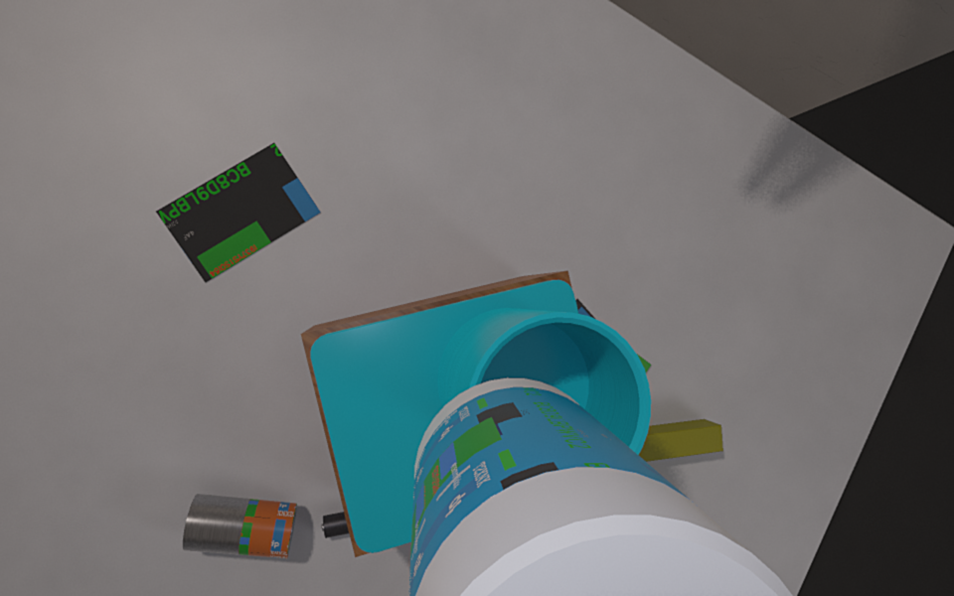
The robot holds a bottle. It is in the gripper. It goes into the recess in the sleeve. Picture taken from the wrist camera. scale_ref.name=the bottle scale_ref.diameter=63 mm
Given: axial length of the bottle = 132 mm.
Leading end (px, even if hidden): (510, 472)
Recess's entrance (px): (561, 408)
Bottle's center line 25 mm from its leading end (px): (522, 499)
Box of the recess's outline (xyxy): [477, 323, 641, 494]
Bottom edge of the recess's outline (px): (561, 494)
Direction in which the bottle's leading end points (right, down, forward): [-0.09, -0.03, 0.99]
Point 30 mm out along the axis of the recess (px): (589, 423)
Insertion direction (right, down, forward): [-0.19, 0.01, 0.98]
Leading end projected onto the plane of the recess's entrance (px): (491, 449)
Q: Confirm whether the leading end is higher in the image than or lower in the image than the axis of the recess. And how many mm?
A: 14.5 mm lower
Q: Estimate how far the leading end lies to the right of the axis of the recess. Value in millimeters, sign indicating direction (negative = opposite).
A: -27.9
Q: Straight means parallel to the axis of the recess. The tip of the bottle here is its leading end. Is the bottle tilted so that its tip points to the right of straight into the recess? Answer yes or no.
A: yes
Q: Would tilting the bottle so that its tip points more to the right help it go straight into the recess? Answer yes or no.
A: no
